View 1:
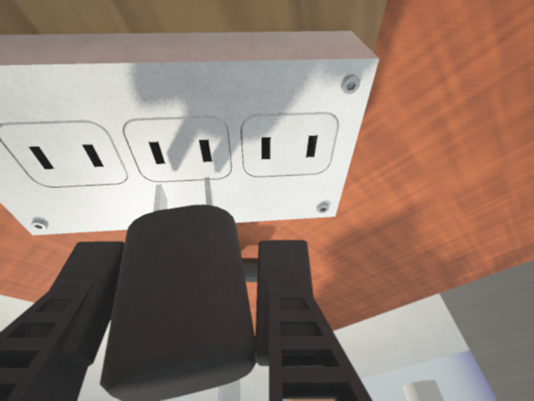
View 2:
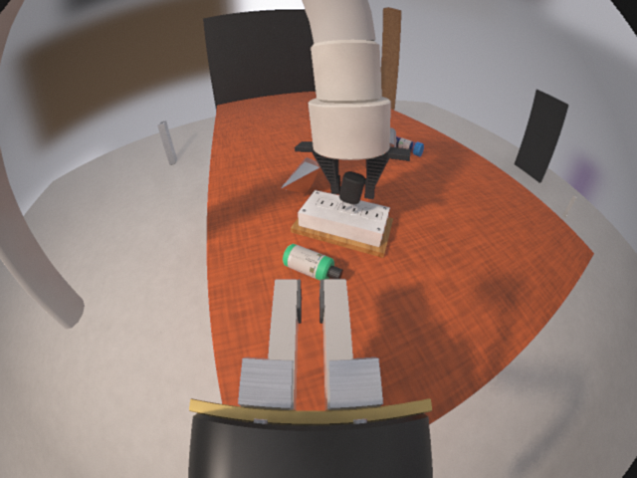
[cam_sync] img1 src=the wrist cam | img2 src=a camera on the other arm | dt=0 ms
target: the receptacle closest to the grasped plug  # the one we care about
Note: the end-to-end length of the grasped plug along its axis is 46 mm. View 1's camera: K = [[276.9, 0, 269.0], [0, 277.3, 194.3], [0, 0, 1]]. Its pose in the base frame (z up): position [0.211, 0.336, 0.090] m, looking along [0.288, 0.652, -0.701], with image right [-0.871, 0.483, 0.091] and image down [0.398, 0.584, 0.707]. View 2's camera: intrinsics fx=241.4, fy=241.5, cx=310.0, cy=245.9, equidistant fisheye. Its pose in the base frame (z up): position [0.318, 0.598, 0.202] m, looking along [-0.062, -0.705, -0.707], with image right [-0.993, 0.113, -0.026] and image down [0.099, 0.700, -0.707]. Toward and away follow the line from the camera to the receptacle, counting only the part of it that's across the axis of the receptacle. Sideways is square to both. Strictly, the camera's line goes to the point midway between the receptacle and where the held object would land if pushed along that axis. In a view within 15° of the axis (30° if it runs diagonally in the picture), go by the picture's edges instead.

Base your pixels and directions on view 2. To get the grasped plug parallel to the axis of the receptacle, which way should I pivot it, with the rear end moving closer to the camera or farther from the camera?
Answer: Farther
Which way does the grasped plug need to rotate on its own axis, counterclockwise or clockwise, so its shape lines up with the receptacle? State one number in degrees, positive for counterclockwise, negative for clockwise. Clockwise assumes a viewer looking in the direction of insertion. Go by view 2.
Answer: -1
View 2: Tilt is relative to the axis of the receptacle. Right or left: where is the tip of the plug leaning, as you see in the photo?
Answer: left
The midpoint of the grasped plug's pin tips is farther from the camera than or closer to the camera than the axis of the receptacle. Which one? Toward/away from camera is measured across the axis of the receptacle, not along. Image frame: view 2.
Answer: Closer
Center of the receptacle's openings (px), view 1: [181, 152]
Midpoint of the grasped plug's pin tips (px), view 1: [185, 188]
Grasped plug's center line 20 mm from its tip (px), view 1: [185, 247]
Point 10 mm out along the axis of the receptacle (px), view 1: [176, 177]
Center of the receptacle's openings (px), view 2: [349, 208]
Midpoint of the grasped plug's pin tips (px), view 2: [347, 209]
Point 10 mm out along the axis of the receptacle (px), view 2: [349, 201]
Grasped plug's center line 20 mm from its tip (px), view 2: [350, 196]
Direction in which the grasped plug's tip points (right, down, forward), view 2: [-0.08, 0.67, 0.74]
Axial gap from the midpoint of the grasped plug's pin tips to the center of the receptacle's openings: 4.5 mm
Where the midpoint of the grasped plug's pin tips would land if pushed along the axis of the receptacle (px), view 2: [346, 212]
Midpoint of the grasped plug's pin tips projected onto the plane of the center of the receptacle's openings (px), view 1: [187, 177]
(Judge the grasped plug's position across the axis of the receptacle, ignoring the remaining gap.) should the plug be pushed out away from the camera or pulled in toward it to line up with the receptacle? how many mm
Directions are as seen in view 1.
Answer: pulled in toward the camera, 8.5 mm
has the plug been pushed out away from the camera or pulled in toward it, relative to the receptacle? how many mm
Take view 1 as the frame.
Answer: pushed out away from the camera, 8.5 mm
